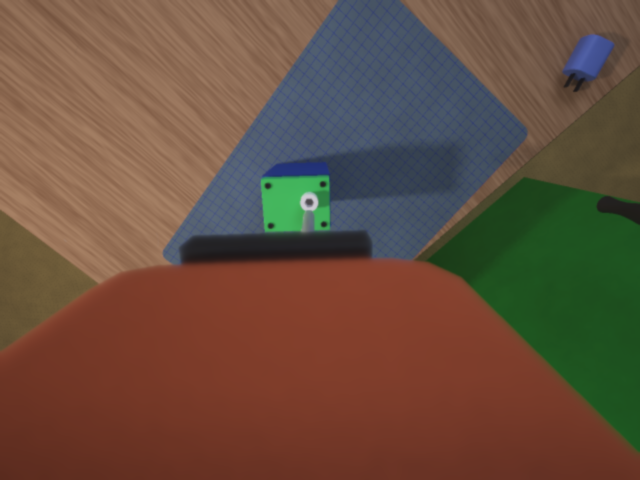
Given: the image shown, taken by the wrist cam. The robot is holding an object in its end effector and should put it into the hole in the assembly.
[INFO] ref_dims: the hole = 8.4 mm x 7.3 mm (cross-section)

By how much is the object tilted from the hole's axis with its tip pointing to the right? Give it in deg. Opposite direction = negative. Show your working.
Tip at (308, 214)
30 mm back along its center line: (308, 225)
If it were straight, that would be at (308, 225)
The difference has a component of 0.3 px to the right
At about 1.54 px/mm, that's 0.3 / 1.54 = 0.2 mm
Its tail end leans asin(0.2 / 30) = 0° that way
=> 0
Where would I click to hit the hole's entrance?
(309, 202)
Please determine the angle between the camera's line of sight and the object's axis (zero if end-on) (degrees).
13
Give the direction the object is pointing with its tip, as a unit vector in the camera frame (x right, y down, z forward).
[-0.02, -0.30, 0.95]
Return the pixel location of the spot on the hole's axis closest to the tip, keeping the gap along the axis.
(308, 211)
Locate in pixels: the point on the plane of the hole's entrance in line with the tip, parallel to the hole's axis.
(309, 205)
